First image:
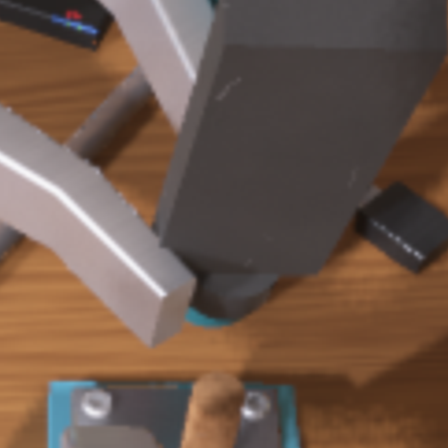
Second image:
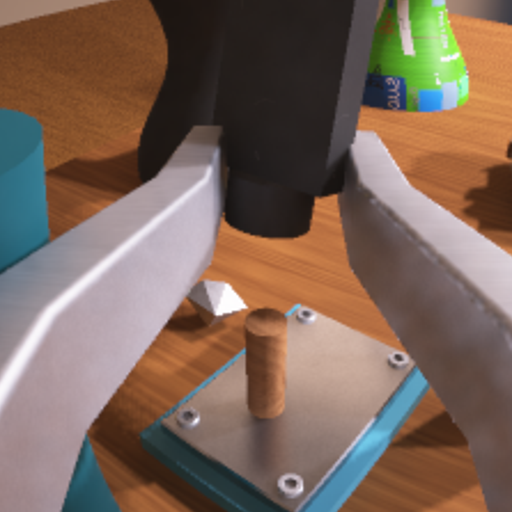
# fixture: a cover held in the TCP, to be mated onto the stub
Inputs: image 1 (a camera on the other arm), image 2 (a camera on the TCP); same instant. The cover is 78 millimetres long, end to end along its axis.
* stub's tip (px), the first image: (219, 394)
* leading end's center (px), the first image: (223, 274)
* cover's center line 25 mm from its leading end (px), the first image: (251, 210)
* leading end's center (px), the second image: (266, 223)
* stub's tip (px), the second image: (266, 321)
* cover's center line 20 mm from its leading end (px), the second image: (281, 126)
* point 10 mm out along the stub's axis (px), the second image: (266, 290)
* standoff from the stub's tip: 32 mm
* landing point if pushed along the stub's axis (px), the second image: (265, 336)
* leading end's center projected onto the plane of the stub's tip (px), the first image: (201, 376)
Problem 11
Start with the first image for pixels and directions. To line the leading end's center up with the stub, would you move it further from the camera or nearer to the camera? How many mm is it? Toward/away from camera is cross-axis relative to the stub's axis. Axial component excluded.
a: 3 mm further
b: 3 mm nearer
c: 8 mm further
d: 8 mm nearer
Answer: b
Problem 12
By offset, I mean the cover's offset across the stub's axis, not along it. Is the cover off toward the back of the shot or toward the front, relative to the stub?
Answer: Toward the back
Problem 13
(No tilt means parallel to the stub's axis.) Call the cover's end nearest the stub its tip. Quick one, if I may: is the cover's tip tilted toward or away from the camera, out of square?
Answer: Away
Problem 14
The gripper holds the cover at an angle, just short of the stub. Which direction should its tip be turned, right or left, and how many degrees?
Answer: Right, 5 degrees
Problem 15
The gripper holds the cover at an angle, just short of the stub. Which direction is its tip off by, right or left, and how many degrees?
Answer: Left, 5 degrees
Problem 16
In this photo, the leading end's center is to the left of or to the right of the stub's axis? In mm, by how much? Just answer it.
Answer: 4 mm left
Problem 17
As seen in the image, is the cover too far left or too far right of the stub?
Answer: Too far left
